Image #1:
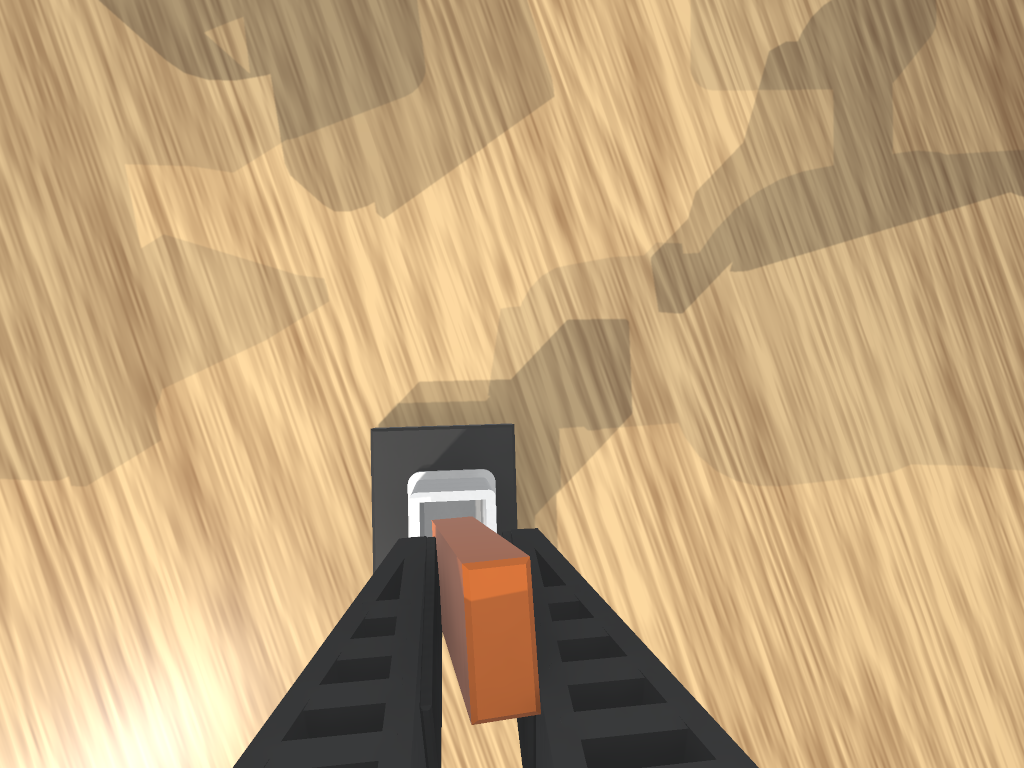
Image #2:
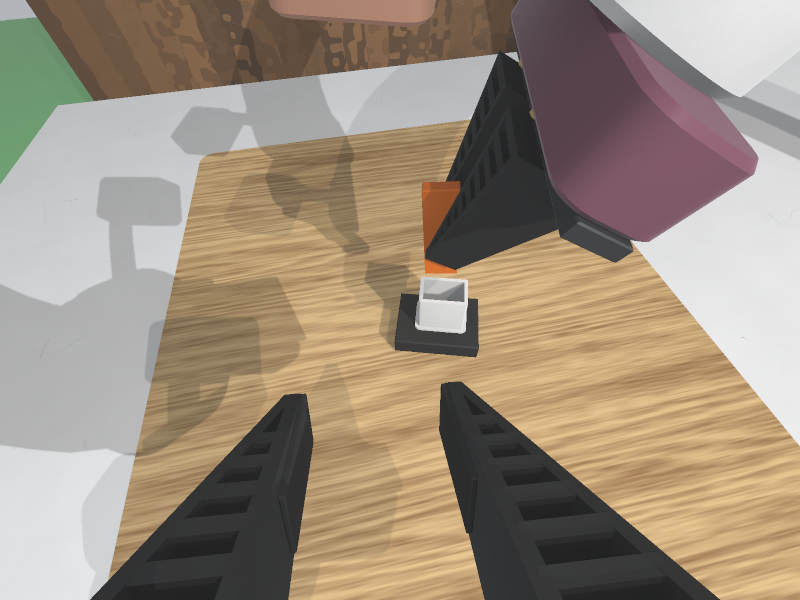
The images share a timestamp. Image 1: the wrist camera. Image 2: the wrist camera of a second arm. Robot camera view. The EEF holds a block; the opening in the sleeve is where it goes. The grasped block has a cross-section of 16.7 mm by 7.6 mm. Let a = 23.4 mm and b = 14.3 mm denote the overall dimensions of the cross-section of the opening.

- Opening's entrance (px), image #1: [454, 555]
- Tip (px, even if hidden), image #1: [454, 563]
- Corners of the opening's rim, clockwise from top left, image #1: [419, 502], [485, 499], [488, 609], [421, 613]
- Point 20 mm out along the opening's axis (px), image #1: [455, 581]
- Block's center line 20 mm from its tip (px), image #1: [467, 585]
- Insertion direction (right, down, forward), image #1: [-0.10, 0.05, 0.99]
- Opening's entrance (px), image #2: [443, 290]
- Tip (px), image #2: [441, 269]
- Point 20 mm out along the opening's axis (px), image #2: [446, 267]
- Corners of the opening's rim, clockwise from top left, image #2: [424, 279], [464, 282], [464, 302], [422, 298]
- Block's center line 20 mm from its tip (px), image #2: [441, 239]
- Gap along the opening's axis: 18.2 mm
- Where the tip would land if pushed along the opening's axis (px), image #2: [439, 290]
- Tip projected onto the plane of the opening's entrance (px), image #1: [453, 542]
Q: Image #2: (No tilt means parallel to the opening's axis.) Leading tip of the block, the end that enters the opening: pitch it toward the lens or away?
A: Away
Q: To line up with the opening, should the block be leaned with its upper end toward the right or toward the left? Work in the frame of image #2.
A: Its upper end should be leaned toward the right.
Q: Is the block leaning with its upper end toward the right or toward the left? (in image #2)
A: Its upper end is leaning toward the left.
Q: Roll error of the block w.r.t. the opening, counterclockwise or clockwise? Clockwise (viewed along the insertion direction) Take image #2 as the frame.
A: Counterclockwise
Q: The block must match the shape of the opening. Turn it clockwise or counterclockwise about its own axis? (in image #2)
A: Clockwise
